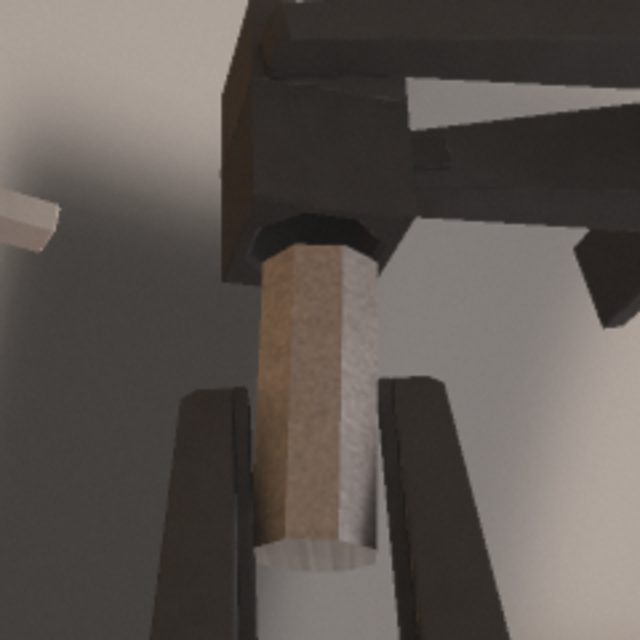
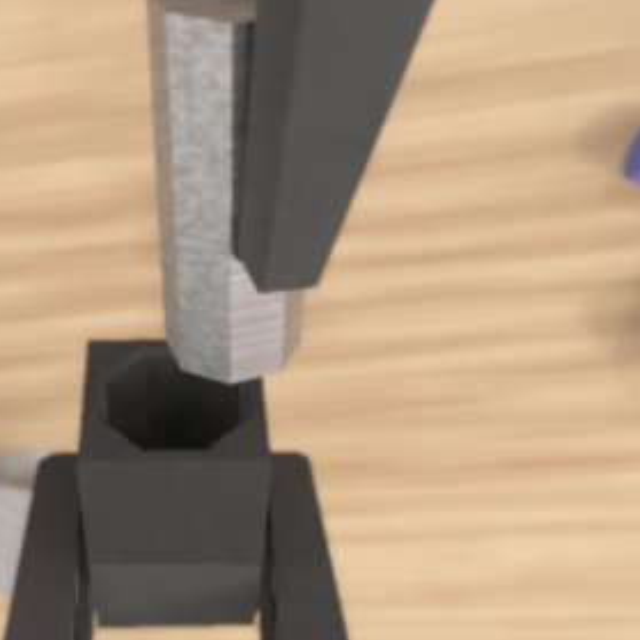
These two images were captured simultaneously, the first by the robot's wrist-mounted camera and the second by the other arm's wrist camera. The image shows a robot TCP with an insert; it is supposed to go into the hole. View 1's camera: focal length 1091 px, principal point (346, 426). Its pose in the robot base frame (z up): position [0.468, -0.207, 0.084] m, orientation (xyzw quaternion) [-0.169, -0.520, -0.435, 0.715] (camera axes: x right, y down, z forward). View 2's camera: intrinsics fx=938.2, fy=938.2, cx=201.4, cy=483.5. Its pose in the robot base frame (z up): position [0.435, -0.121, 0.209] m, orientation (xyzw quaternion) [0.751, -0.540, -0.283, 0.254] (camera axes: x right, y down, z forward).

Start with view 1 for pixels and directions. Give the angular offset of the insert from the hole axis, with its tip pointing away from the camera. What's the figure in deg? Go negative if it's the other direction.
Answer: -1
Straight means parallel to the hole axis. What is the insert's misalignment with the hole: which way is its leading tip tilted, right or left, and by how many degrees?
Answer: Right, 3 degrees
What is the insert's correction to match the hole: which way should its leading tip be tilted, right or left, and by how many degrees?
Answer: Left, 3 degrees
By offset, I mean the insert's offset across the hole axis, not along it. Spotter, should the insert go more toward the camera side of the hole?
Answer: No
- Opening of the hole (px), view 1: (314, 252)
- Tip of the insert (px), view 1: (321, 274)
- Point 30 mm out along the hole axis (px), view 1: (322, 478)
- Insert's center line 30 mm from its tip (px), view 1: (315, 520)
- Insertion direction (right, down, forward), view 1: [-0.04, -0.92, 0.39]
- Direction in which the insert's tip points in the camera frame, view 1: [0.01, -0.93, 0.37]
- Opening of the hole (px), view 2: (173, 395)
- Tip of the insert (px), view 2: (232, 340)
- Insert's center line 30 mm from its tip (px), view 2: (235, 42)
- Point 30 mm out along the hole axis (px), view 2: (171, 136)
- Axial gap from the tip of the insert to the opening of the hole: 6.8 mm
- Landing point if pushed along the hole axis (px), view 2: (230, 388)
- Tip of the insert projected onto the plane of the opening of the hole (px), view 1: (319, 224)
